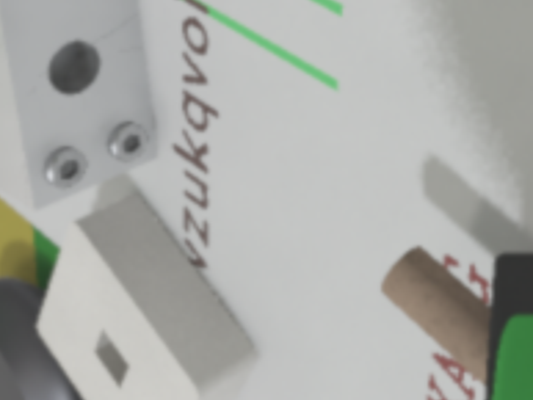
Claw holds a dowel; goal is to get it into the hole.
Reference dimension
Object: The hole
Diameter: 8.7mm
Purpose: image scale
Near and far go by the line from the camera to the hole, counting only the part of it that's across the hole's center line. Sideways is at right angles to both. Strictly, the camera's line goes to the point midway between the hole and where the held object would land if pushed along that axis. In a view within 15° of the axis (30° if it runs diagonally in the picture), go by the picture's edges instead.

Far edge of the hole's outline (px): [96, 78]
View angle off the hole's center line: 35°
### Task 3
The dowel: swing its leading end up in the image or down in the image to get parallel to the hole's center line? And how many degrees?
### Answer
Down, 15°
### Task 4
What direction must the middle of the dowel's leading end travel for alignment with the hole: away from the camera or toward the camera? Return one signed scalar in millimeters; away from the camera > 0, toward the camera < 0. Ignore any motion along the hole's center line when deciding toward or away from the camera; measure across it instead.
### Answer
-6
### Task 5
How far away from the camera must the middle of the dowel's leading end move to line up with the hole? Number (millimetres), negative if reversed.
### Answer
-6
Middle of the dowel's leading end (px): [402, 270]
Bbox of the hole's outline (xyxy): [48, 40, 100, 95]
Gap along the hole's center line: 69 mm
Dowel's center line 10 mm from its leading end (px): [462, 323]
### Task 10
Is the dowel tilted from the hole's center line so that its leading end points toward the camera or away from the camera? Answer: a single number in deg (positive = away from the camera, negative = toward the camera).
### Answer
-15
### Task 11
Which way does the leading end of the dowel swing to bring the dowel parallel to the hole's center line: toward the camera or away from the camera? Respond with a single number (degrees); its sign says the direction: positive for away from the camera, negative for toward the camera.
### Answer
15
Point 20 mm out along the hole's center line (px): [151, 101]
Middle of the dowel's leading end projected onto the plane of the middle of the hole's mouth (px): [84, 116]
